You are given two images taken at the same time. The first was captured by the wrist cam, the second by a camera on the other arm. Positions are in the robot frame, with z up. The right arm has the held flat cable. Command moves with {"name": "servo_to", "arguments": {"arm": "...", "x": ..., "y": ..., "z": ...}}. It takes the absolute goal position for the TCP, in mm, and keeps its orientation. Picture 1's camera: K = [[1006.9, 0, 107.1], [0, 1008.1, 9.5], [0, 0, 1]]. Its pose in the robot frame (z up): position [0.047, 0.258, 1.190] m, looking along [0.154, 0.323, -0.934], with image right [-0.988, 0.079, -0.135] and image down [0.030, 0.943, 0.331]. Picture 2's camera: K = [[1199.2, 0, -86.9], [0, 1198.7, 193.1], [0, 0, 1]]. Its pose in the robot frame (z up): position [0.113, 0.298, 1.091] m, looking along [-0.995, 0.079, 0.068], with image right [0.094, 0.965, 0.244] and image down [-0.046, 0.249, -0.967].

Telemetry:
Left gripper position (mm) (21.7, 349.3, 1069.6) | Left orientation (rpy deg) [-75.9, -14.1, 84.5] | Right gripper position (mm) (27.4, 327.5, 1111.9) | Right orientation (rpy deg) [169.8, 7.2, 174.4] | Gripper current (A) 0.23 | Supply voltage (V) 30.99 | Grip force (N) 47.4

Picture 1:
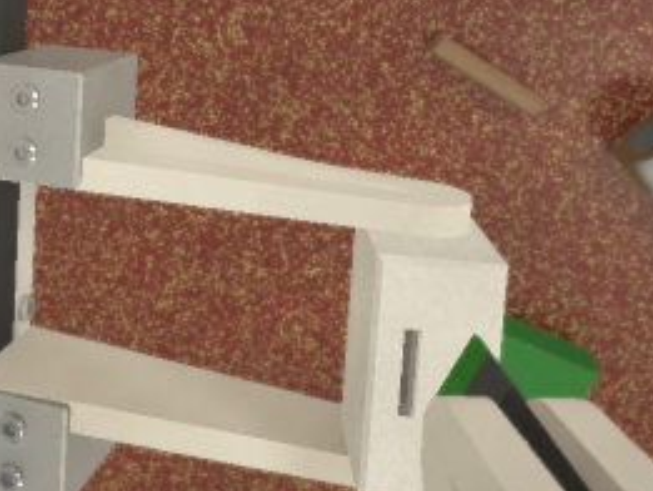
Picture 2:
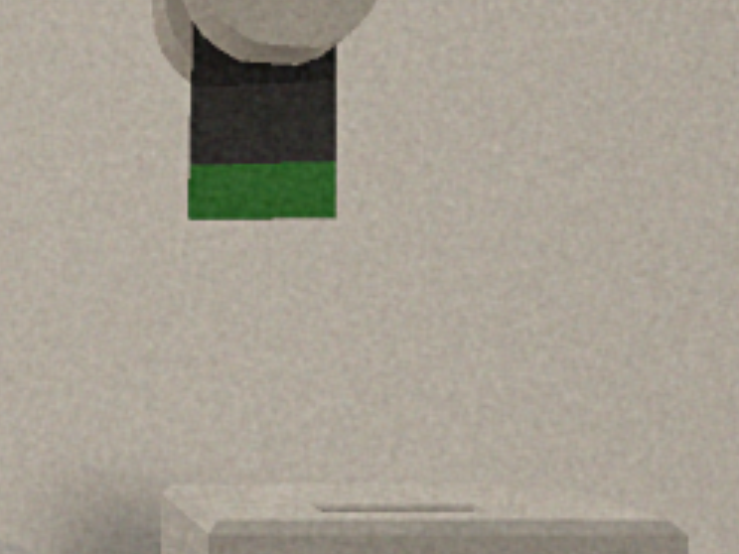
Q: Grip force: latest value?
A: 47.4 N

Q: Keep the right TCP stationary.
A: {"name": "servo_to", "arguments": {"arm": "right", "x": 27.4, "y": 327.5, "z": 1111.9}}
